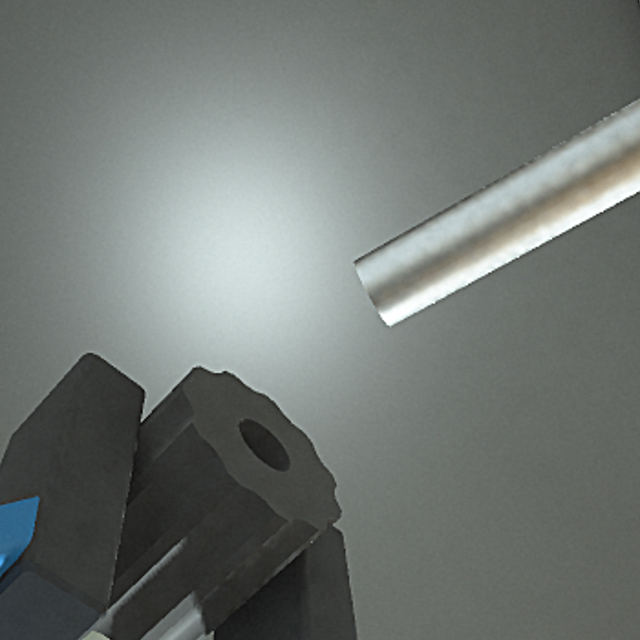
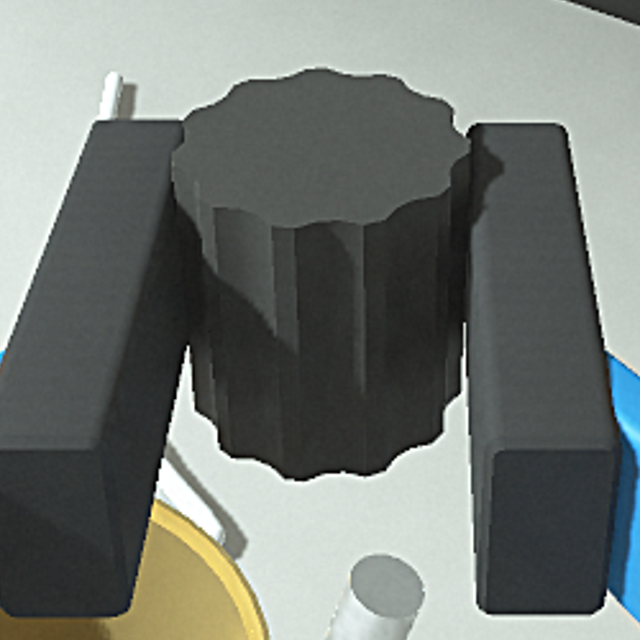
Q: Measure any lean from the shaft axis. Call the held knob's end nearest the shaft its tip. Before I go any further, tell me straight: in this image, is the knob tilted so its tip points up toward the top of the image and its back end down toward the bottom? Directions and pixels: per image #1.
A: Yes
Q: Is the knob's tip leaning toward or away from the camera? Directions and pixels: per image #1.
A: It's leaning toward the camera.
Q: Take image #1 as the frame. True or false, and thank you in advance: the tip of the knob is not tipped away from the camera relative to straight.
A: True
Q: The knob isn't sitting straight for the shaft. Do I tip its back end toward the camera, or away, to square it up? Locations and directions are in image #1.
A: Toward
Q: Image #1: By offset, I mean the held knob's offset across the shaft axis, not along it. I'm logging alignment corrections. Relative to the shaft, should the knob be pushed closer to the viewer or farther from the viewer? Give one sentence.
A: It should be pushed closer to the viewer.
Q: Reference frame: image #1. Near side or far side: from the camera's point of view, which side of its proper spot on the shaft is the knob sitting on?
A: Far side
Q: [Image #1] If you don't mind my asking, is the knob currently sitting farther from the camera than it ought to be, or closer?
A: farther
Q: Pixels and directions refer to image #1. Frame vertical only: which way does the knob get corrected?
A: Toward the top
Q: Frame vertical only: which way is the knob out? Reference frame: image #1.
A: Toward the bottom
